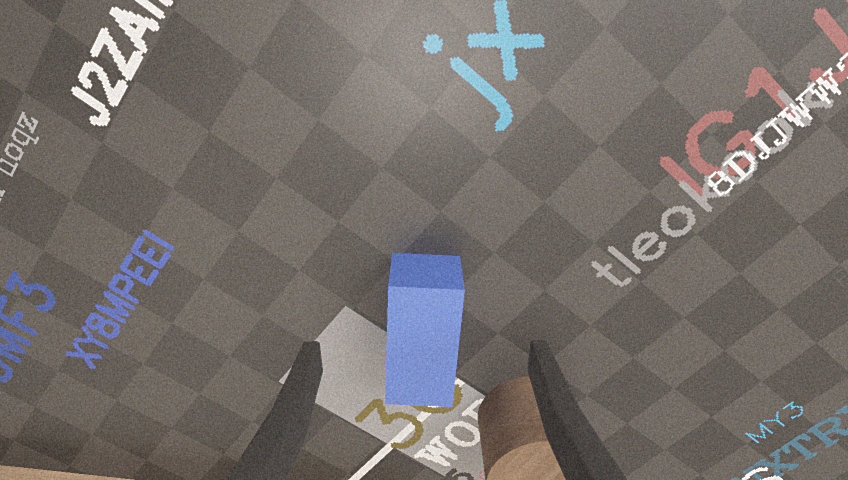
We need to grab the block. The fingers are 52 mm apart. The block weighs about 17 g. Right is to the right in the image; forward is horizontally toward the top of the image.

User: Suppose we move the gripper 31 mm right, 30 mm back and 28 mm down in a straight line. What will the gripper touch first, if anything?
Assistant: The block
